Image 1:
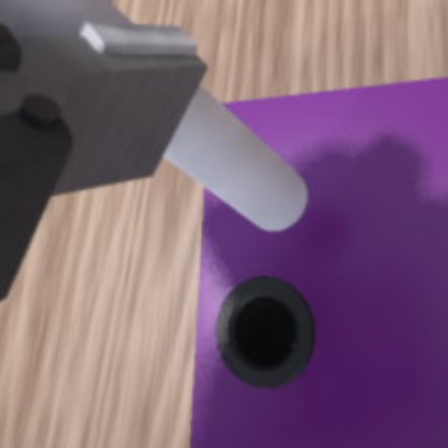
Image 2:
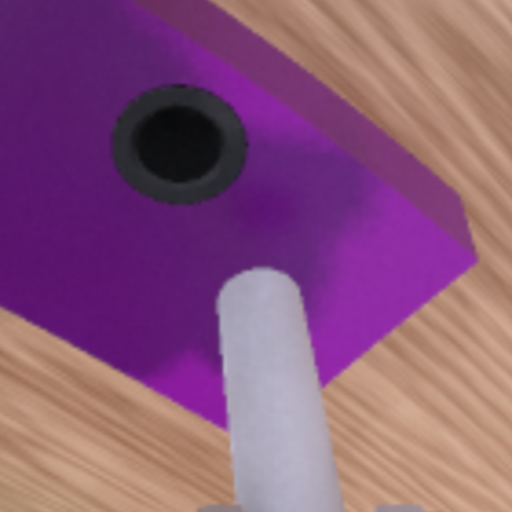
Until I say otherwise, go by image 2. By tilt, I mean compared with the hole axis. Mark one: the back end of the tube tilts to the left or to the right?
right
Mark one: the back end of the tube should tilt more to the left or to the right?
left
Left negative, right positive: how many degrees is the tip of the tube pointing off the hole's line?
-7°
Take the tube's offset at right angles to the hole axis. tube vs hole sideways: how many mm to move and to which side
18.7 mm, left
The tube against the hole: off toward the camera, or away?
away
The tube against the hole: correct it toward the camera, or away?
toward the camera
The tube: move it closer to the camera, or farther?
Closer
